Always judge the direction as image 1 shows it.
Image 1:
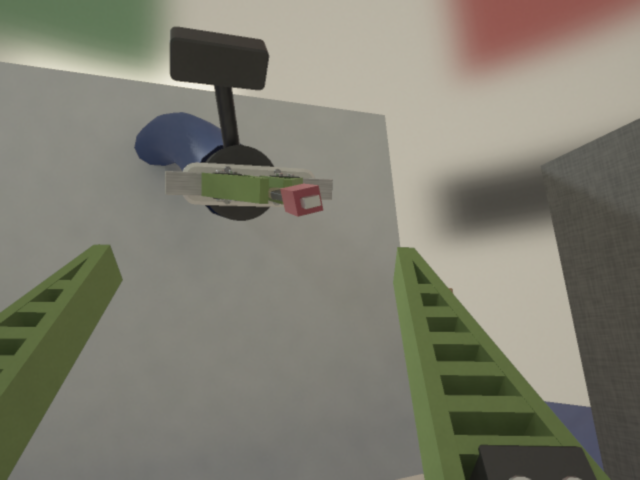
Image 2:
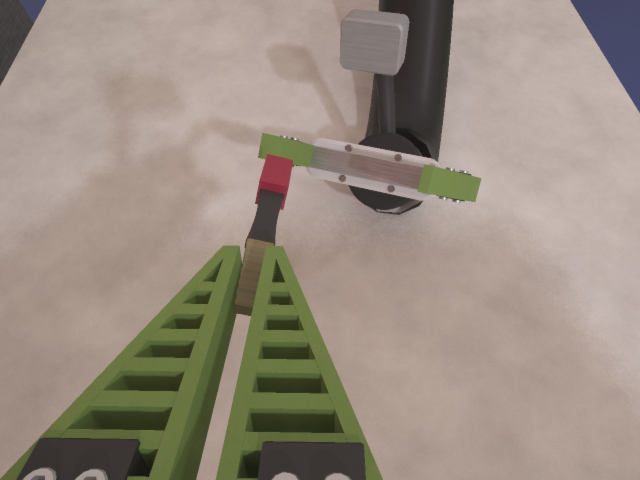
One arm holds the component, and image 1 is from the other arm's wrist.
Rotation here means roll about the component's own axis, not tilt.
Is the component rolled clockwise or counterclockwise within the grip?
Counterclockwise
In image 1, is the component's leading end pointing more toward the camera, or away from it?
Toward
